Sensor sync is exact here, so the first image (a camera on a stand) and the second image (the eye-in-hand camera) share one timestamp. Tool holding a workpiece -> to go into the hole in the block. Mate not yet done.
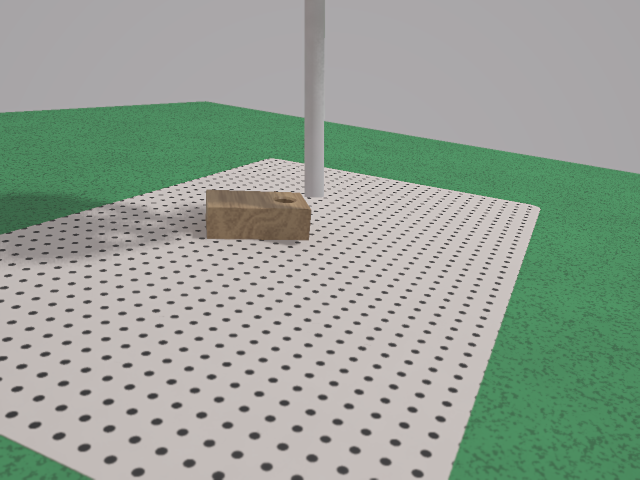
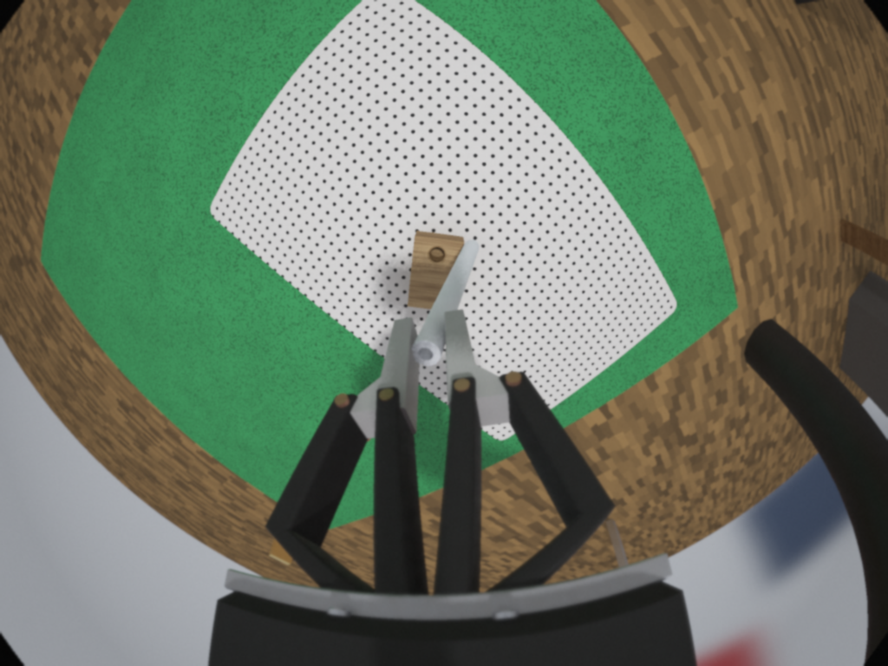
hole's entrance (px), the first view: (284, 199)
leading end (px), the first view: (314, 196)
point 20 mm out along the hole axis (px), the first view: (287, 167)
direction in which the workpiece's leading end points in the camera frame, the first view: [0.00, 0.99, 0.17]
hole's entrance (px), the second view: (437, 255)
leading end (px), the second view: (471, 246)
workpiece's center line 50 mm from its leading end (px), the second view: (461, 269)
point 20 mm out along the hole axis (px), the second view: (436, 263)
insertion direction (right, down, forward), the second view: [0.01, -0.50, 0.87]
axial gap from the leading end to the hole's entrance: 9 mm
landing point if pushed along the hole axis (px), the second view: (471, 243)
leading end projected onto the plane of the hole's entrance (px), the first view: (312, 211)
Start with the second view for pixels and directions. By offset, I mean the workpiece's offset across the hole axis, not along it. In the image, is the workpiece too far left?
No
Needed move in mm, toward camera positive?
-8 mm
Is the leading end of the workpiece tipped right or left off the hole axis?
right
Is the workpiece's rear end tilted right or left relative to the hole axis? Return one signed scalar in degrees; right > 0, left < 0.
-10.4
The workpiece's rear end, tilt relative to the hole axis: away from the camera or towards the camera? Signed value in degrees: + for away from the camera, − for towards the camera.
0.7
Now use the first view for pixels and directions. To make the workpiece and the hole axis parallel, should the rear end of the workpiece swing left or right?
right
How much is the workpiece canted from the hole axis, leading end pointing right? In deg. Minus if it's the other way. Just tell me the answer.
4.5
